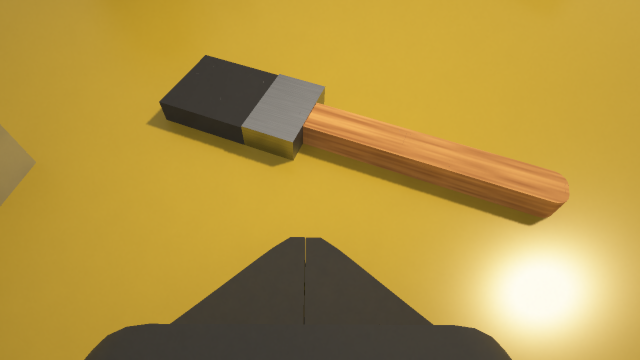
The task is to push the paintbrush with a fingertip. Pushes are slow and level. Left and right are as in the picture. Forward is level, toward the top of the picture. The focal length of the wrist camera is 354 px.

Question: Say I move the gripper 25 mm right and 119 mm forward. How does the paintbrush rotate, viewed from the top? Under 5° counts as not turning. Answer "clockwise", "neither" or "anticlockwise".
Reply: anticlockwise

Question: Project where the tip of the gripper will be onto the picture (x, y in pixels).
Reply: [353, 65]

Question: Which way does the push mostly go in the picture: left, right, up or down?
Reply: up

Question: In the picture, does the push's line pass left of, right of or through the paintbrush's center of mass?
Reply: Right of it

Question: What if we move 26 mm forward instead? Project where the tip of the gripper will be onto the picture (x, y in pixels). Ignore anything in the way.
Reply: [306, 194]

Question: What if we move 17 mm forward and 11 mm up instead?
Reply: [306, 198]
